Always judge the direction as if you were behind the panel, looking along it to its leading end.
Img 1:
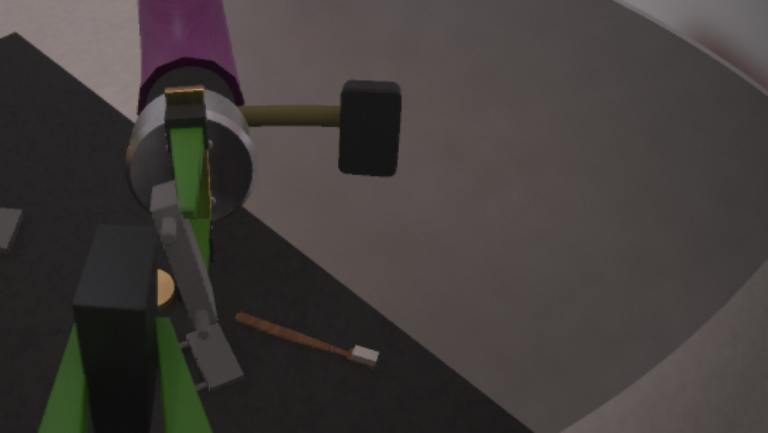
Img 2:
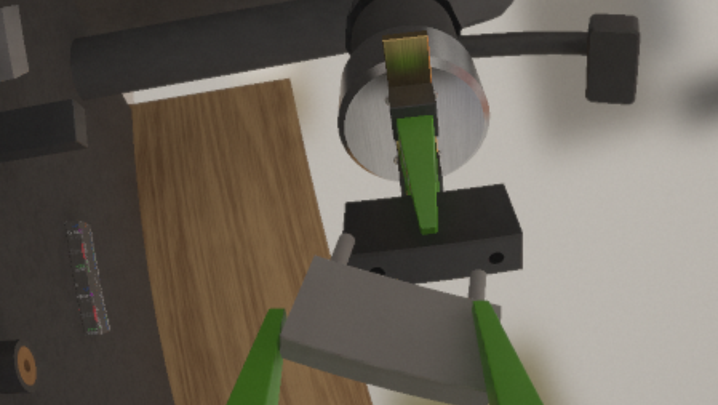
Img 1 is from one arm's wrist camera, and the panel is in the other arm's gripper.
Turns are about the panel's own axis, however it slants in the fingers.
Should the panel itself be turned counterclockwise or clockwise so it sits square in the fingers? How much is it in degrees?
counterclockwise, 13°
